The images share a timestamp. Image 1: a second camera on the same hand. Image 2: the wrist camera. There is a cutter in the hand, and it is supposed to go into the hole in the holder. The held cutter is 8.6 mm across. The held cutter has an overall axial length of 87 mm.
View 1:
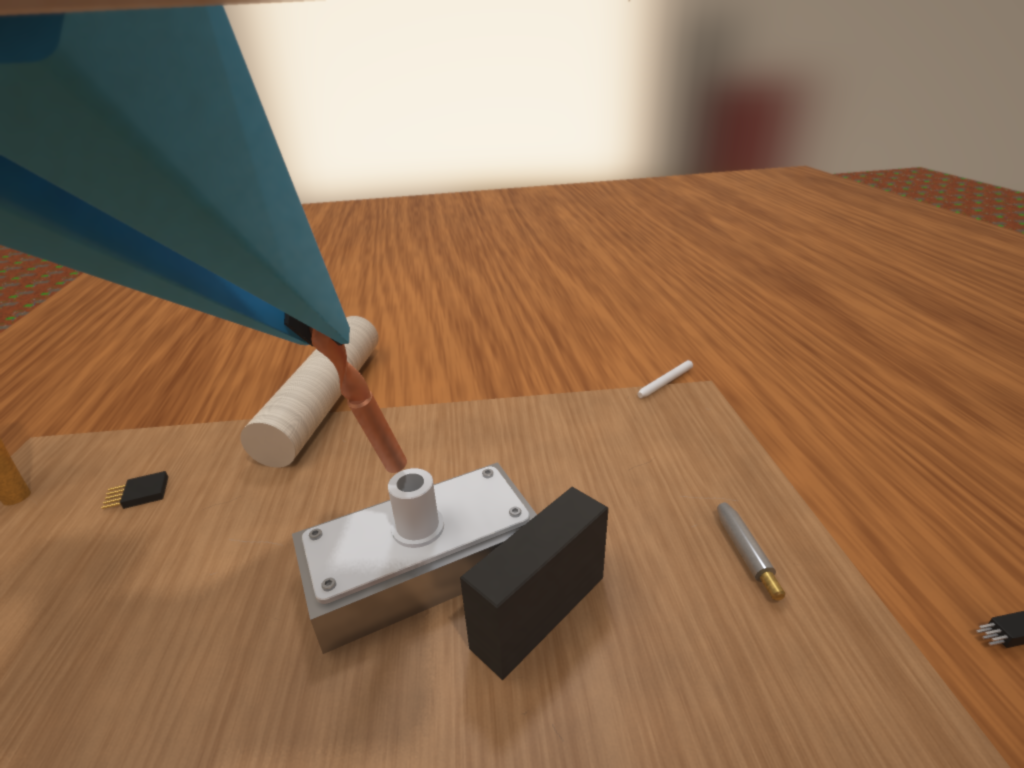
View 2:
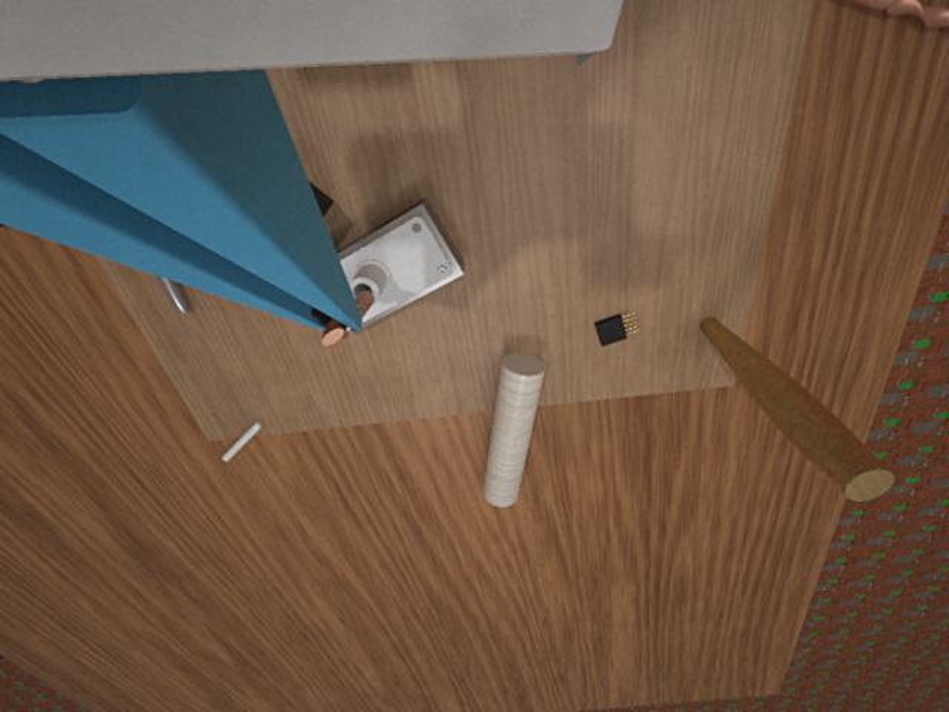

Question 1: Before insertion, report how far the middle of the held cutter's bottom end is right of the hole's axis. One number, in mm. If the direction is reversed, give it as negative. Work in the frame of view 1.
-3.8

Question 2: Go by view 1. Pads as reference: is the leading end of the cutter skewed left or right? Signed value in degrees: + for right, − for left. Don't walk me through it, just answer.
8

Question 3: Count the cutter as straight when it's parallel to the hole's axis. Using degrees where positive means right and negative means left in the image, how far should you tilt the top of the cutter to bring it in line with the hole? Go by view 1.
12°

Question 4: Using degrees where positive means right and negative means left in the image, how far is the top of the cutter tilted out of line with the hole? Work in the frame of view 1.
-12°

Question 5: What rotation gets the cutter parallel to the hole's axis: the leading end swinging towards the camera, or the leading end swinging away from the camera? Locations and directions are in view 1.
Towards

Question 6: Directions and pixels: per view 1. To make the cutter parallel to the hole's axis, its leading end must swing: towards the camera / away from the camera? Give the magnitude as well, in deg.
Towards, 11 degrees
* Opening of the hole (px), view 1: (410, 482)
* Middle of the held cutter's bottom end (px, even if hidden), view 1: (396, 464)
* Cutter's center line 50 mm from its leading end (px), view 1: (345, 373)
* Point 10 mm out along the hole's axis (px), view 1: (406, 462)
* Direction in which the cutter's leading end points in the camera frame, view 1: [0.18, 0.68, 0.71]
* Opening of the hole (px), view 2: (363, 292)
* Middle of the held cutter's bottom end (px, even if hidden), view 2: (366, 298)
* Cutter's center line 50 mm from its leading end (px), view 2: (350, 316)
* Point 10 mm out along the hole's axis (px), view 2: (358, 299)
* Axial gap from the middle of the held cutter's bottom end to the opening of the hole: 9.2 mm
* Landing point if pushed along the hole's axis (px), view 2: (370, 292)
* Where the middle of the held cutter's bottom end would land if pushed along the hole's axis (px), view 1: (400, 483)
